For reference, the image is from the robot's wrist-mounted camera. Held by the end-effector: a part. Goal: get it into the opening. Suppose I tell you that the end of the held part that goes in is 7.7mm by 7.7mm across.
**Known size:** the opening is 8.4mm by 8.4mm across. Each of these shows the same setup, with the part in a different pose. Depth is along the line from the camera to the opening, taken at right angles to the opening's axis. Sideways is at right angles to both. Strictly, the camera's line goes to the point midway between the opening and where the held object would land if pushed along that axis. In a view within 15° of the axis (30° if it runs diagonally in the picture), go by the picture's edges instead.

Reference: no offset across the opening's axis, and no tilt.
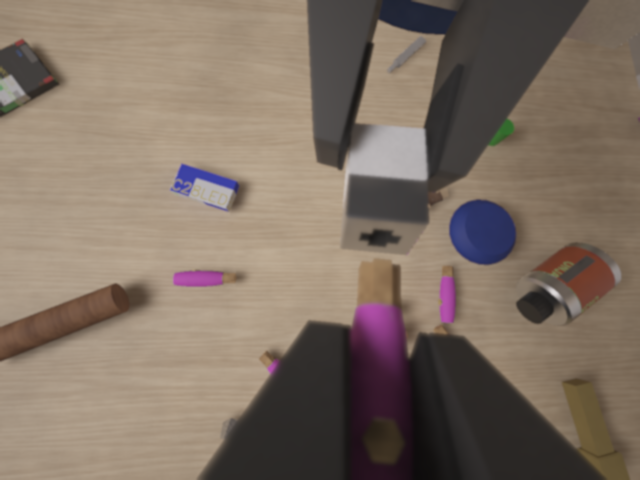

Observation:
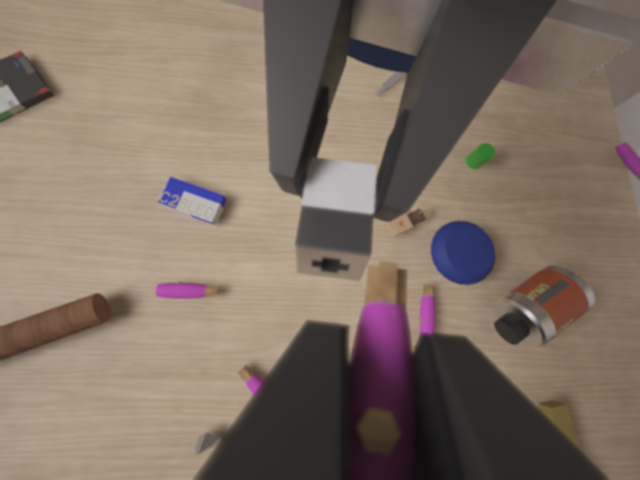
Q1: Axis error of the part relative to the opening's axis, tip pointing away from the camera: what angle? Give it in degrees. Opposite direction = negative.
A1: 6
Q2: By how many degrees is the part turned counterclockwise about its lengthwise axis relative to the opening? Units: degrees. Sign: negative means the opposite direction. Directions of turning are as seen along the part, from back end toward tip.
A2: 9
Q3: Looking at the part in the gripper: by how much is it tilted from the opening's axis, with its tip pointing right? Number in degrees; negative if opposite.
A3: 3
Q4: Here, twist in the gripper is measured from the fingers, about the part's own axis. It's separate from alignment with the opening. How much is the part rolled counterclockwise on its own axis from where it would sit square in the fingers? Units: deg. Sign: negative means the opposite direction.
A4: 7
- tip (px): (387, 271)
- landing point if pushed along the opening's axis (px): (387, 263)
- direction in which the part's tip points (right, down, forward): [0.17, -0.81, 0.55]

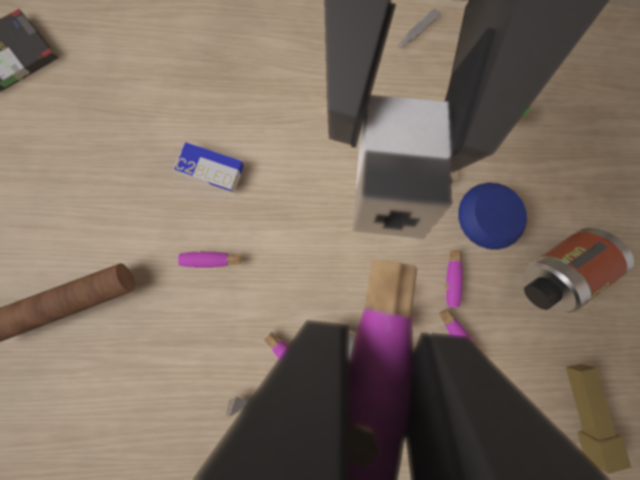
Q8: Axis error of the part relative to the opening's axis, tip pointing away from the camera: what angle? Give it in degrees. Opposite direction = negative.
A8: -13
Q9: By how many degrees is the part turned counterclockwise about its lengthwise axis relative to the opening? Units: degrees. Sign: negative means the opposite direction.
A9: 22
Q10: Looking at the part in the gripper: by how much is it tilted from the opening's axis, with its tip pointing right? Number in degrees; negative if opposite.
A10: 6
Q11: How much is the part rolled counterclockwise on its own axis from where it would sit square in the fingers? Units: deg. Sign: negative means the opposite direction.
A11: 23
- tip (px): (394, 263)
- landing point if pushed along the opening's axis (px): (395, 220)
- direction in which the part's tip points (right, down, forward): [0.18, -0.97, 0.15]

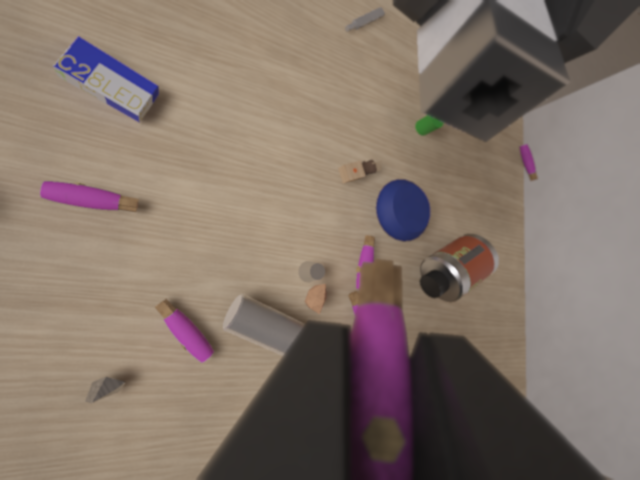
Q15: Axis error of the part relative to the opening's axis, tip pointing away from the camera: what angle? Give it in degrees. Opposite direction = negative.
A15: 2
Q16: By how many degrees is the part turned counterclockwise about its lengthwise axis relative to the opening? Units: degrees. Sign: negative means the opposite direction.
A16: 23
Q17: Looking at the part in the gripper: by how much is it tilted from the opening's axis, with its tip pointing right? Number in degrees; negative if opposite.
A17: 0
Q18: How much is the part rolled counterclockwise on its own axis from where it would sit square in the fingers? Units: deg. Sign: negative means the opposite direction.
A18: 0
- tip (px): (380, 266)
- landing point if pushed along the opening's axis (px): (382, 174)
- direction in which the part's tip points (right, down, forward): [0.11, -0.88, 0.46]

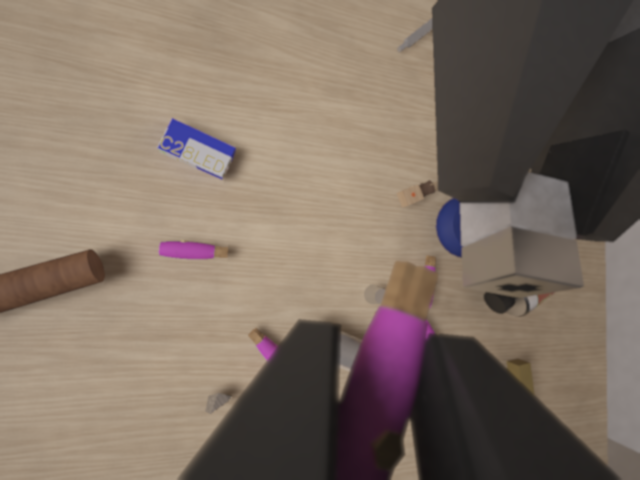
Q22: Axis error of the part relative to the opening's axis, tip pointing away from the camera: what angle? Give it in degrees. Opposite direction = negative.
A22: 0
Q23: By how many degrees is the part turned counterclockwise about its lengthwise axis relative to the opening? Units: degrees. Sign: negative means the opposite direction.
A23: -15
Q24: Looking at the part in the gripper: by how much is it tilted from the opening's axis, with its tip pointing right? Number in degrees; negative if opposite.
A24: 15
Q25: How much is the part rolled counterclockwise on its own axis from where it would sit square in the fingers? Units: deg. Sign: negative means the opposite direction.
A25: -27
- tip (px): (416, 268)
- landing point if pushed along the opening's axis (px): (416, 262)
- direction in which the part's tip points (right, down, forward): [0.35, -0.91, 0.22]
